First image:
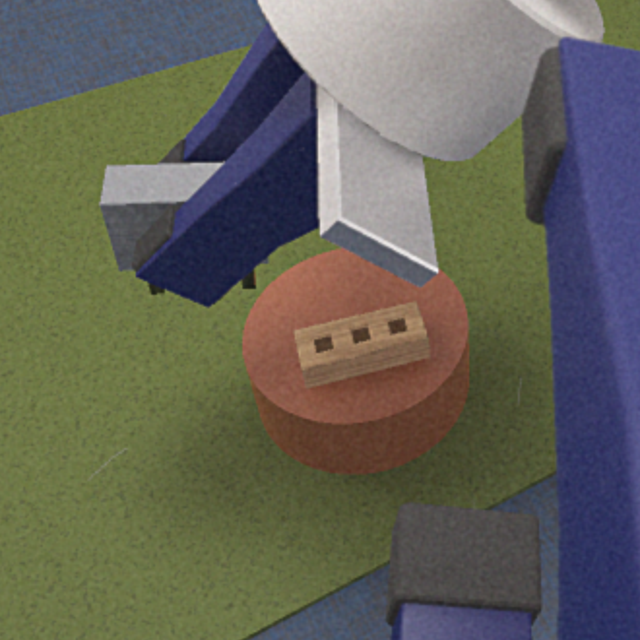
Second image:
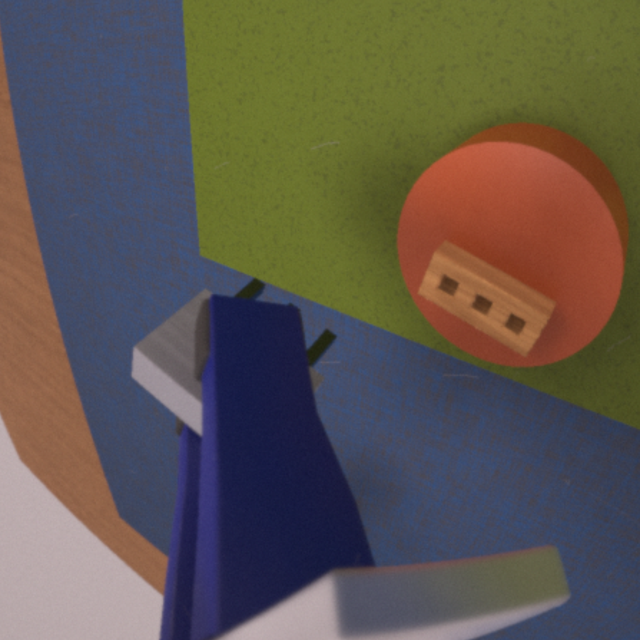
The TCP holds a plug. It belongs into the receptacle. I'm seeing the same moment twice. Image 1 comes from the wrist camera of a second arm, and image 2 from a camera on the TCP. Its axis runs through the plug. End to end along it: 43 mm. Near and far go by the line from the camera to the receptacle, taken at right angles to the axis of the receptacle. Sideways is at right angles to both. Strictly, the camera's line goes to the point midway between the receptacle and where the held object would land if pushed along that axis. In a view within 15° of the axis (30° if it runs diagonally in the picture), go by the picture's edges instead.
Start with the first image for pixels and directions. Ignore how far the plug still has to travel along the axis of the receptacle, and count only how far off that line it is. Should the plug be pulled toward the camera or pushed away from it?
pushed
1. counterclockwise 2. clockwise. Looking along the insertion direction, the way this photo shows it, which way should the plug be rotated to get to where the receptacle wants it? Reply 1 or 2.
1
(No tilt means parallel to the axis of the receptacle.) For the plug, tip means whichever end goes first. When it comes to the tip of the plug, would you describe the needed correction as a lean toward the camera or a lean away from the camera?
Toward
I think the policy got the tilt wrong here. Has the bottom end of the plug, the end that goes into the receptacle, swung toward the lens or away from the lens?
away
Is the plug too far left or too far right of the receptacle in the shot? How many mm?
Left, 40.7 mm
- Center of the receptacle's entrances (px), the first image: (360,333)
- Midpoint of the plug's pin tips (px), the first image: (204,286)
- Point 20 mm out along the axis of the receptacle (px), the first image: (354,293)
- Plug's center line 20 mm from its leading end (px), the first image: (195,240)
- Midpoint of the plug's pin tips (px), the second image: (293,310)
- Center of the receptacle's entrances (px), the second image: (481,305)
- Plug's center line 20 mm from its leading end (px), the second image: (249,354)
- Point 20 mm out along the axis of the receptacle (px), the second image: (458,339)
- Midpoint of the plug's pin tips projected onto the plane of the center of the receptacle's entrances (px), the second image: (367,251)
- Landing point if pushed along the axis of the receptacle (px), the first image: (231,374)
